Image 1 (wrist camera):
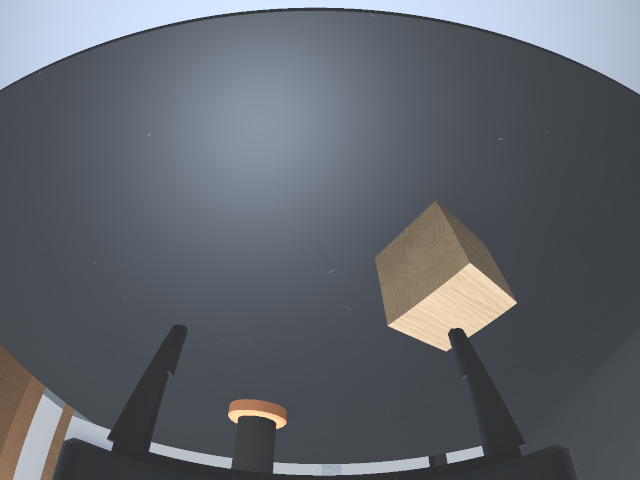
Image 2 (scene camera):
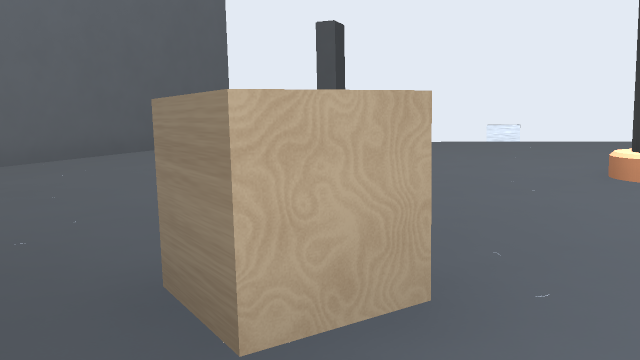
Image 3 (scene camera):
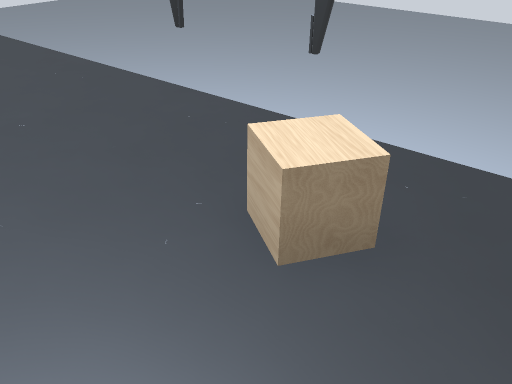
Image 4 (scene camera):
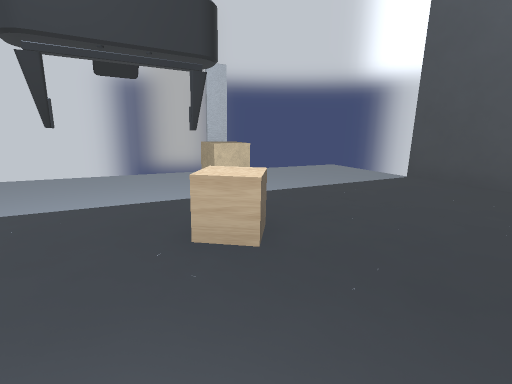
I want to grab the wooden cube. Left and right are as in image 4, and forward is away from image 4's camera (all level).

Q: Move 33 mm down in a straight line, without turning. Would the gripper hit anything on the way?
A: No.
